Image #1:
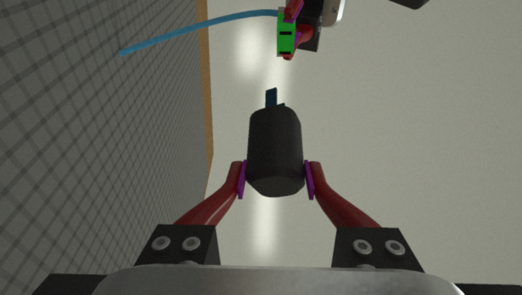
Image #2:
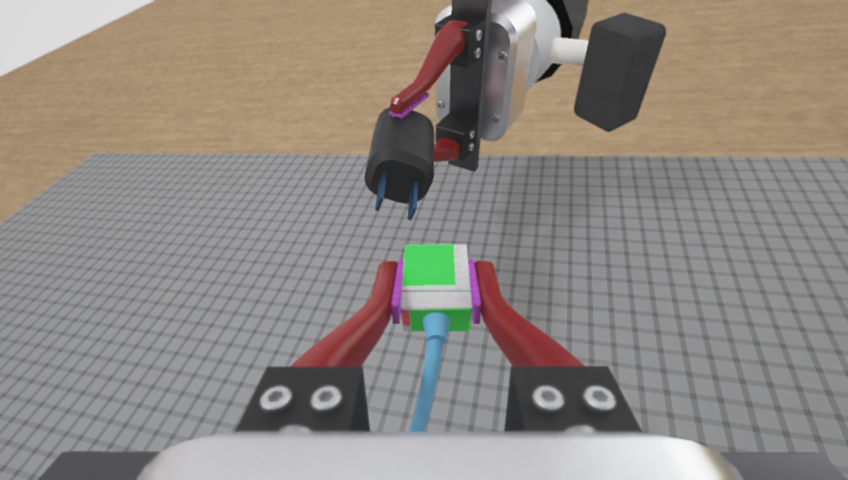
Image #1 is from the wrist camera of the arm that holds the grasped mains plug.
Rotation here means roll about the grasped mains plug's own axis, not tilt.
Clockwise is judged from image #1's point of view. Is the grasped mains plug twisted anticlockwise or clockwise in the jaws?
Anticlockwise

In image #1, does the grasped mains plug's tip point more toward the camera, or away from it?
Away
